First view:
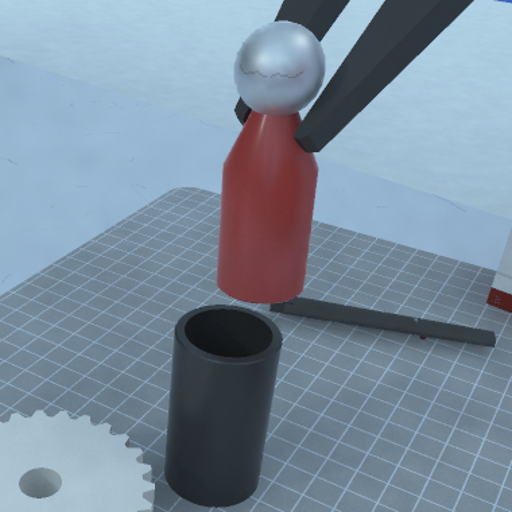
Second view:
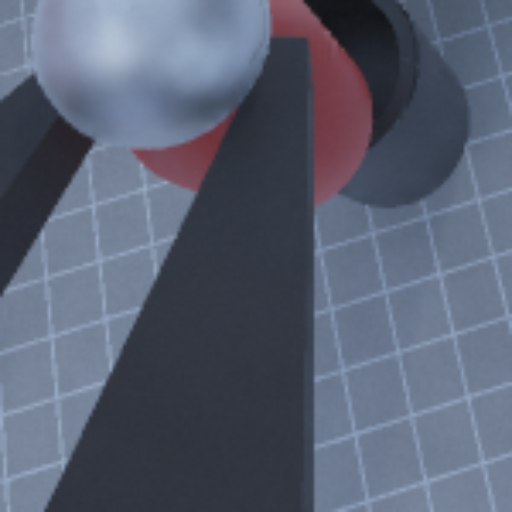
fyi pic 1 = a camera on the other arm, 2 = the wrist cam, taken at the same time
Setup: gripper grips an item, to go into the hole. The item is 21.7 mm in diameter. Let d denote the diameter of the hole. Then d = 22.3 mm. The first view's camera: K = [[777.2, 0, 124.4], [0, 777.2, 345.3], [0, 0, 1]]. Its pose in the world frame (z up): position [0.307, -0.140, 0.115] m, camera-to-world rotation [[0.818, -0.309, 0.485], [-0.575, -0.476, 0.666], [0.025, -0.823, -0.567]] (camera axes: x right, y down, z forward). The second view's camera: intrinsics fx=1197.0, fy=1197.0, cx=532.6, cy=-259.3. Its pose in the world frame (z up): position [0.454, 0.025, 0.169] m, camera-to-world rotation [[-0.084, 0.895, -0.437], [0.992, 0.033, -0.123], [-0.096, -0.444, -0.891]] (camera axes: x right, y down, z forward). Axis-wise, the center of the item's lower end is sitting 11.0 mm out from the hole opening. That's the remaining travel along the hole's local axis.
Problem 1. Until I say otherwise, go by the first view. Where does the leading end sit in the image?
[259, 284]

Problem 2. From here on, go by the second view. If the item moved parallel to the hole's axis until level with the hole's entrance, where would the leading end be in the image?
[309, 136]

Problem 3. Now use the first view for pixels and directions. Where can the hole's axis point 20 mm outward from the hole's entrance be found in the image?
[236, 262]

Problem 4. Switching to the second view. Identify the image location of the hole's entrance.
[319, 66]

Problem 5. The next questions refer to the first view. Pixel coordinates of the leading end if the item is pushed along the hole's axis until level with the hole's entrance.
[254, 321]

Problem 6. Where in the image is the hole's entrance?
[228, 332]

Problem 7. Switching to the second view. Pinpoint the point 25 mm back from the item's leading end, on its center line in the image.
[234, 86]

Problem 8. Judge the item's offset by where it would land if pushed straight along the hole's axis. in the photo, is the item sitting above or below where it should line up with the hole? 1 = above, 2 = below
2

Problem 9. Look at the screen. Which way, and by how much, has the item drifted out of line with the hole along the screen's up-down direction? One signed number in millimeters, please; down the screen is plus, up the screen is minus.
+9.1 mm

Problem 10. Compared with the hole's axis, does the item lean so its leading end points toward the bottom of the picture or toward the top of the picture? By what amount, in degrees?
0.3 degrees up

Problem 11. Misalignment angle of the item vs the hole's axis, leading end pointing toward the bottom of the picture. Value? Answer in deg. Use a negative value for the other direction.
-0.3

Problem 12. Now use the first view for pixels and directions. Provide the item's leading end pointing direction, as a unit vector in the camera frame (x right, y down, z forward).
[0.01, 0.85, 0.52]

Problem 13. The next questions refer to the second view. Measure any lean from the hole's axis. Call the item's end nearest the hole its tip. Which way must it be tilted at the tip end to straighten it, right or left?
right

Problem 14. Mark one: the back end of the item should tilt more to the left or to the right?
left

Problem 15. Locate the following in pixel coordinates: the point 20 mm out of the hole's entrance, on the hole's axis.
[277, 33]

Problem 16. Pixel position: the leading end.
[286, 122]

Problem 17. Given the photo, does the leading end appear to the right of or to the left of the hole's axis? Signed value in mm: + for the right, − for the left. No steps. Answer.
-0.6

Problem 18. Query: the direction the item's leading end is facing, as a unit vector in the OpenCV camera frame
[0.03, 0.44, 0.90]

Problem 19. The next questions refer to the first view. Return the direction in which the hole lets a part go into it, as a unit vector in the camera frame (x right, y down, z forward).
[-0.03, 0.82, 0.57]

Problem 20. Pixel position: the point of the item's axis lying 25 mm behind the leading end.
[268, 188]

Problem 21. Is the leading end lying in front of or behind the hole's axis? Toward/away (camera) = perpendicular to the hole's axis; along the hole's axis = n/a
behind

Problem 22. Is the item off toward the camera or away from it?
away
